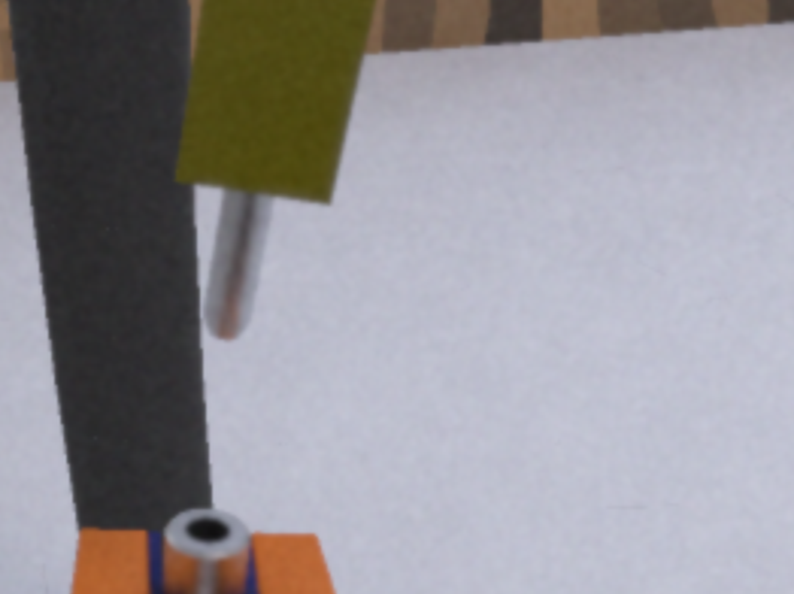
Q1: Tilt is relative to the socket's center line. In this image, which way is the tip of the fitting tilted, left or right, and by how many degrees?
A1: Left, 5.7 degrees

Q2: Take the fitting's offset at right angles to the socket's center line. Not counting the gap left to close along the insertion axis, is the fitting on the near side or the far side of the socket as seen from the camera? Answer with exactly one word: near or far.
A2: near

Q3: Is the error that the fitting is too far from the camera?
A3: No

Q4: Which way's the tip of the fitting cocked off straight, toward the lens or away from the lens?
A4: Toward
